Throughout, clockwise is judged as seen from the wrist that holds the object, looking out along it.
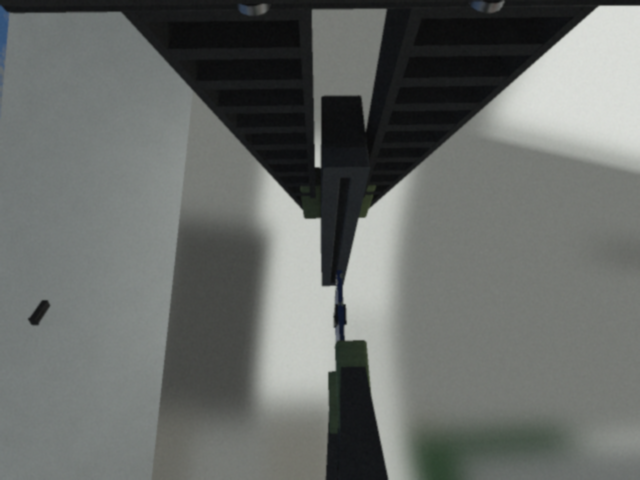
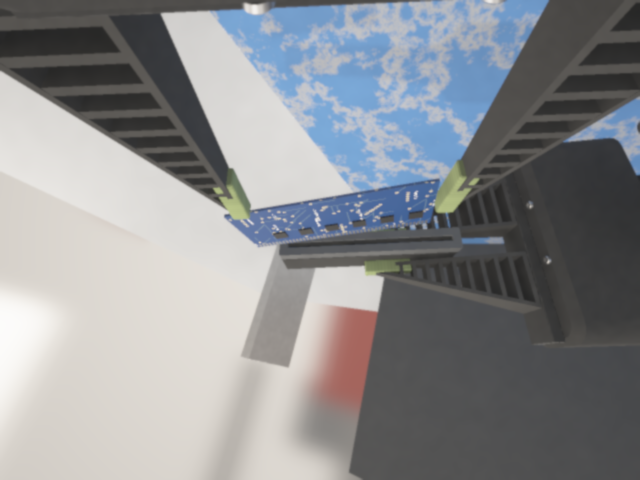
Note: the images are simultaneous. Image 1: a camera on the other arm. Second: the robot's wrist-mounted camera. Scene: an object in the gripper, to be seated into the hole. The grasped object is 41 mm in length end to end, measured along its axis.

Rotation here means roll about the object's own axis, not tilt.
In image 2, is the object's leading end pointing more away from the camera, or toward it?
away
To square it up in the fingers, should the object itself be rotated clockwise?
yes
